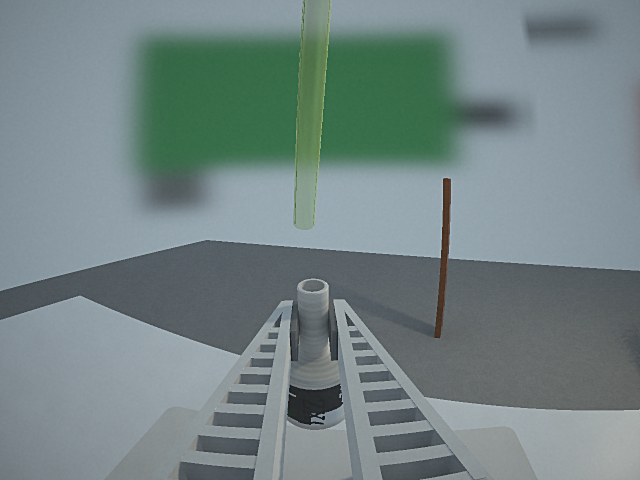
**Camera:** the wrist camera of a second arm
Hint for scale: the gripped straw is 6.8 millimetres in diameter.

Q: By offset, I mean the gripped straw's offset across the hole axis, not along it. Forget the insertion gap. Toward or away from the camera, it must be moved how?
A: Away from the camera
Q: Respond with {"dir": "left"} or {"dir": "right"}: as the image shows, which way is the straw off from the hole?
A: {"dir": "left"}
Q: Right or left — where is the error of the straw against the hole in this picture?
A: Left
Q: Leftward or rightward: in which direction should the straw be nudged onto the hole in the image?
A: Rightward
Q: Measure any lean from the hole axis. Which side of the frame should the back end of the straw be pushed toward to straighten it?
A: Left
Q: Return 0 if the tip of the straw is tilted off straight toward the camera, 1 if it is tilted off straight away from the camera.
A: 1
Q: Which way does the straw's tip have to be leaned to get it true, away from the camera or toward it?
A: Toward
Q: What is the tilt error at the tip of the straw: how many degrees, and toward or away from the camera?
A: 18° away from the camera
